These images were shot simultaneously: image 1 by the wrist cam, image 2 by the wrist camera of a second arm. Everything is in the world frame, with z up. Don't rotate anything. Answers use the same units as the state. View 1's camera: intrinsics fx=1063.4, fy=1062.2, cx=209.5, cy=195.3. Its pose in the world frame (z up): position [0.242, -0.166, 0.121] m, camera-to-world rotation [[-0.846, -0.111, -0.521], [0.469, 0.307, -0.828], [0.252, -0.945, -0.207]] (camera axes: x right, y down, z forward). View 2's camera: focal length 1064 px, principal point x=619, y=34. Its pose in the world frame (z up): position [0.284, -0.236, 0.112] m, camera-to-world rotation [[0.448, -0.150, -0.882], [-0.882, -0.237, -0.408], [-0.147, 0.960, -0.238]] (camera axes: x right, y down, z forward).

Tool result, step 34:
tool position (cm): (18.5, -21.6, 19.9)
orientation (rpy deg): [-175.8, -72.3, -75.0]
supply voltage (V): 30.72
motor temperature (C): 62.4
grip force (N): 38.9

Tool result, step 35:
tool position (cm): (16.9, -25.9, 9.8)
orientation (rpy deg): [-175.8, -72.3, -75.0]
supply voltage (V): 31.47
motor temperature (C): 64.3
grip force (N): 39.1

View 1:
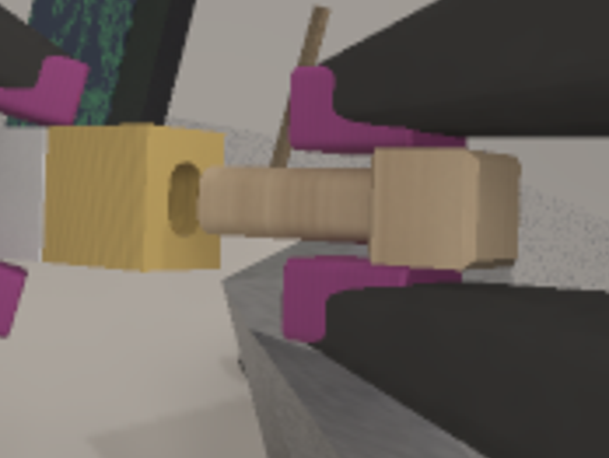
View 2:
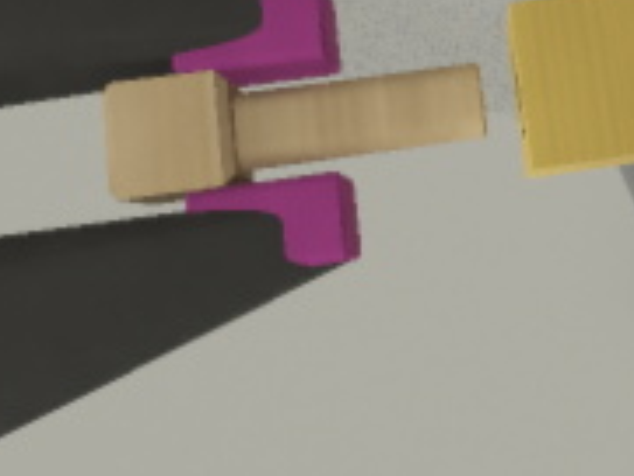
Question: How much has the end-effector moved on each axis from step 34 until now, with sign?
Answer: (-1.6, -4.3, -10.1)
